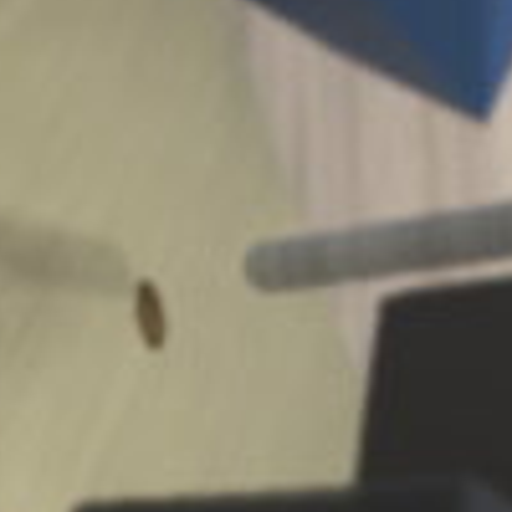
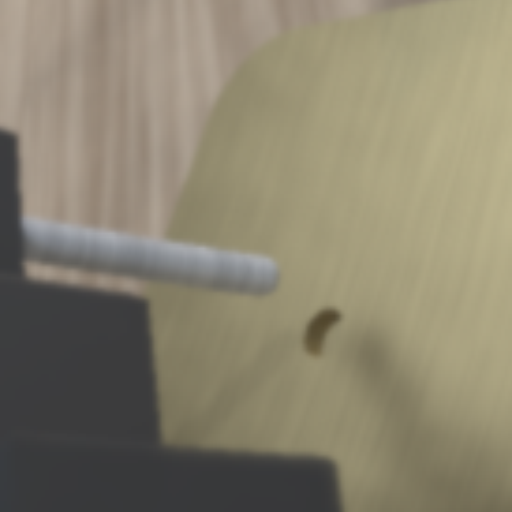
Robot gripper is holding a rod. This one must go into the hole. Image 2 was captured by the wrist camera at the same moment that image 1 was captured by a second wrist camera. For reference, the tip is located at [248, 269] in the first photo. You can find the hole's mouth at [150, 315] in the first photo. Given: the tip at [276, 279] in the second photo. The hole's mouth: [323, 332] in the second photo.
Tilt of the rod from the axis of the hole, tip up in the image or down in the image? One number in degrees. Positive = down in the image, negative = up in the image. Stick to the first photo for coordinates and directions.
-1.2
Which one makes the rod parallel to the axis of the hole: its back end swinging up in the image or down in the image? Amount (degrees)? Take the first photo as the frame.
Up, 1.2°
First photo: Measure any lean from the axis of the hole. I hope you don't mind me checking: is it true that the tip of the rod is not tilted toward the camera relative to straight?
Yes
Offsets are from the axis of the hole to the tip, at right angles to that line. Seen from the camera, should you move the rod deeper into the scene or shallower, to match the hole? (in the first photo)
Shallower
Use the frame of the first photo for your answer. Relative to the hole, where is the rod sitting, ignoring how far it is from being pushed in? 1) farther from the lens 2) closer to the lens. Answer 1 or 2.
1
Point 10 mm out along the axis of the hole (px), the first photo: [254, 298]
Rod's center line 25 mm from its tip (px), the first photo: [495, 232]
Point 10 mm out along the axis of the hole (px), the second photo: [267, 302]
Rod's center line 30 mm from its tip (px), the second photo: [45, 242]
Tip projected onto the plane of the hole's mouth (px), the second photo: [326, 307]
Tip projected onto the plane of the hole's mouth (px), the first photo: [155, 285]
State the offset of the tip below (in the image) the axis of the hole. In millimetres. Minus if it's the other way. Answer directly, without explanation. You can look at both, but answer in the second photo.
-2.9
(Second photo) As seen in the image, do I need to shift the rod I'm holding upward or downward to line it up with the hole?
downward
